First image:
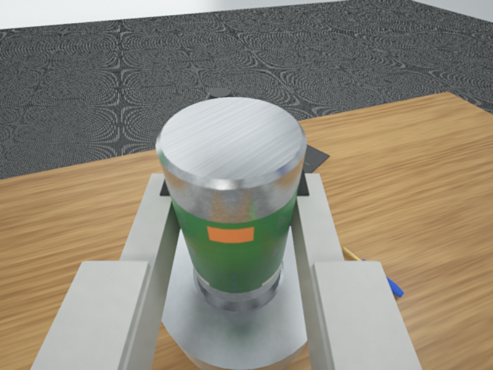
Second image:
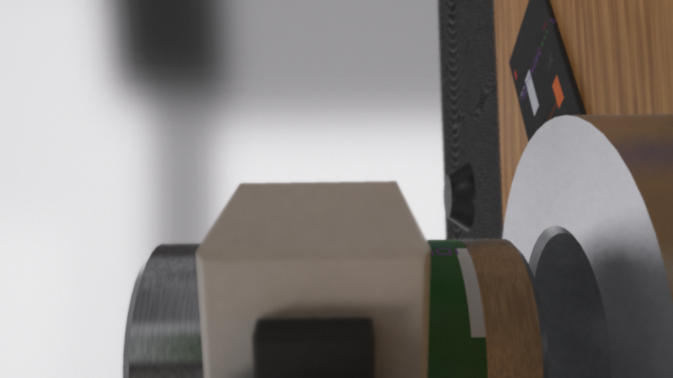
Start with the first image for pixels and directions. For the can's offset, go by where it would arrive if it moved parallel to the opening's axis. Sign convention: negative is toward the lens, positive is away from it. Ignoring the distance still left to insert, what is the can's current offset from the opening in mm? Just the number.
-0.9
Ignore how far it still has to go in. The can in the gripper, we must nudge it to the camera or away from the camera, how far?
Away from the camera, 0.9 mm.
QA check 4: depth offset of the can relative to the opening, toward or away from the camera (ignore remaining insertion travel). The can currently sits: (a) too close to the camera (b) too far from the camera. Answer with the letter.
a
